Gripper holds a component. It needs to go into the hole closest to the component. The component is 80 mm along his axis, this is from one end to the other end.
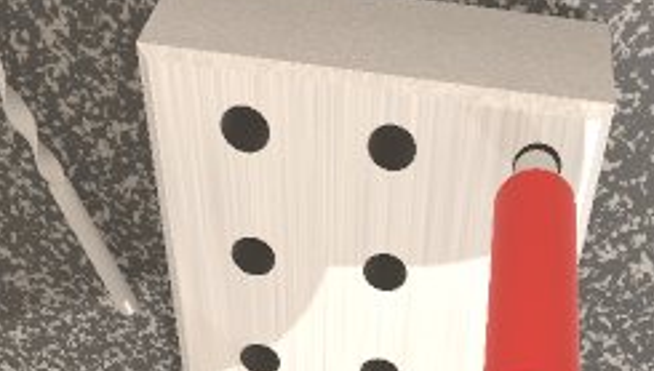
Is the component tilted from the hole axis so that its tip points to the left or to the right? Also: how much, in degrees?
0°
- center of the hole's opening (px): (537, 166)
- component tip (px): (535, 169)
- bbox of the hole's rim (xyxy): [512, 143, 561, 189]
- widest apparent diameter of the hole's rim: 49 px
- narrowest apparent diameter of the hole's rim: 45 px
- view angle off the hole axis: 30°
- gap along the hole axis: 1.8 mm
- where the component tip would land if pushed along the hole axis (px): (535, 162)
